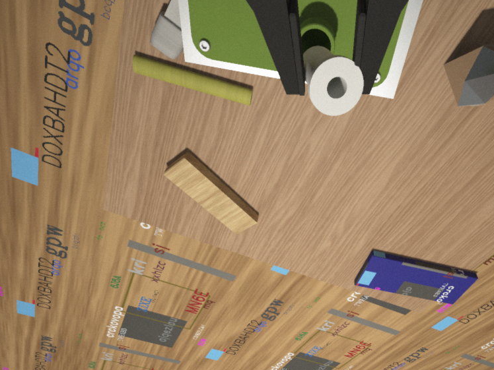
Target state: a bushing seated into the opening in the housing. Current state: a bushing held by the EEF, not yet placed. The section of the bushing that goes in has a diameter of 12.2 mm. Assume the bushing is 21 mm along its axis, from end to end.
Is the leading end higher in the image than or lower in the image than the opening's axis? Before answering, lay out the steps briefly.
Leading end at (317, 66), opening at (315, 46)
Gap along the axis ≈ 31.1 mm
Pushed straight in, it lands at (318, 40)
Its miss has a component of 6.4 px up in the image
Scale that way ≈ 2.75 px/mm
Offset = 6.4 / 2.75 = 2.3 mm
Final answer: higher
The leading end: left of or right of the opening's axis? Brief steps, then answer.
Leading end at (317, 66), opening at (315, 46)
Gap along the axis ≈ 31.1 mm
Pushed straight in, it lands at (318, 40)
Its miss has a component of 3.8 px right
Scale that way ≈ 2.48 px/mm
Offset = 3.8 / 2.48 = 1.5 mm
Final answer: right
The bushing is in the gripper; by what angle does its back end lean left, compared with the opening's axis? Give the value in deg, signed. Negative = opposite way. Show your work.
Leading end at (317, 66)
20 mm back along its center line: (335, 86)
If it were straight, that would be at (315, 89)
The difference has a component of 19.9 px right
At about 3.41 px/mm, that's 19.9 / 3.41 = 5.8 mm
Its back end leans asin(5.8 / 20) = 17° that way, so its leading end points left
Final answer: -17
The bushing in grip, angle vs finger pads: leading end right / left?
left
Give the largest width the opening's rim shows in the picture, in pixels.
35
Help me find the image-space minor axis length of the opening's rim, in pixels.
32
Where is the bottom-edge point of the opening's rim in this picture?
(315, 63)
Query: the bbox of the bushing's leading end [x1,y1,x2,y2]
[299, 45, 334, 85]
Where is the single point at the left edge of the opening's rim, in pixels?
(299, 46)
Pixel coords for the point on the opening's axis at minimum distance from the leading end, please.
(312, 73)
